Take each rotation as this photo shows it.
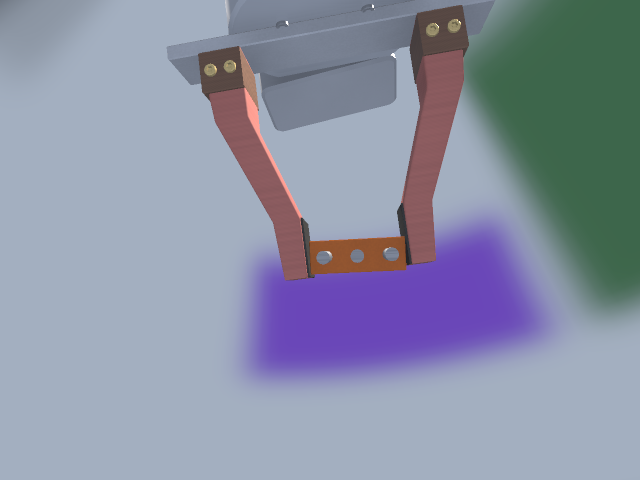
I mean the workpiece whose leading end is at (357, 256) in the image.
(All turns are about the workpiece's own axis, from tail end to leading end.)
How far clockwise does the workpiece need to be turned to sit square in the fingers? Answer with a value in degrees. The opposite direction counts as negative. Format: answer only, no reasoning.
-5
